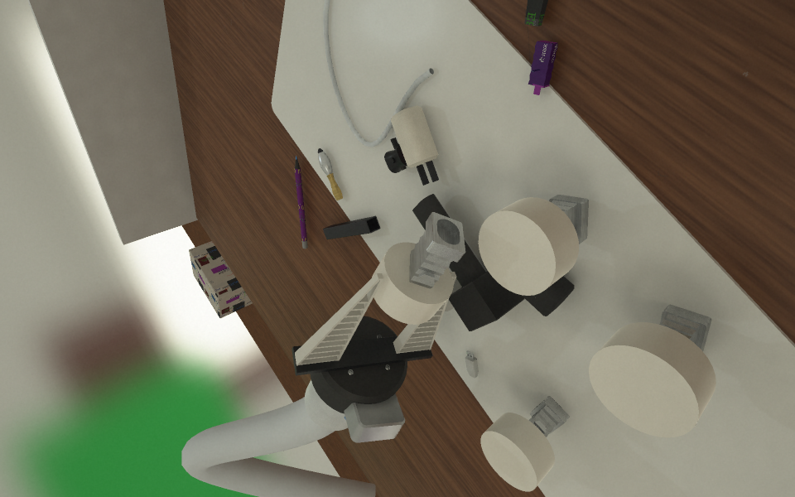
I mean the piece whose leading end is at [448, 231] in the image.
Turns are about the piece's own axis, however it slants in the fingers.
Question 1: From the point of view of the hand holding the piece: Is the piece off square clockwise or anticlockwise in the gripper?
anticlockwise
